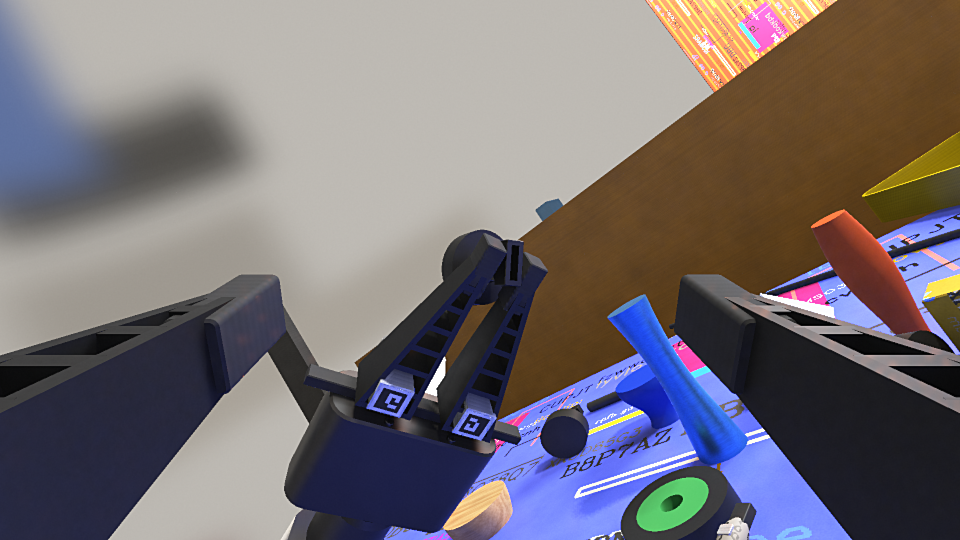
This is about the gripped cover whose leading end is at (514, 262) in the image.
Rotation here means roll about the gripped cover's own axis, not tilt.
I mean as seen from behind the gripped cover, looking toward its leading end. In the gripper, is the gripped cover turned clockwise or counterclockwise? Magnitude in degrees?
17° clockwise
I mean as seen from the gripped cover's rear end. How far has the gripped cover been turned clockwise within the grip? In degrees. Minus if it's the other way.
17
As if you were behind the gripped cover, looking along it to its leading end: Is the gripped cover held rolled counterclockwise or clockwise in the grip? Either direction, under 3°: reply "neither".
clockwise
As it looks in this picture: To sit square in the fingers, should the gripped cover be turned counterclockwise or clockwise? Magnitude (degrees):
17° clockwise
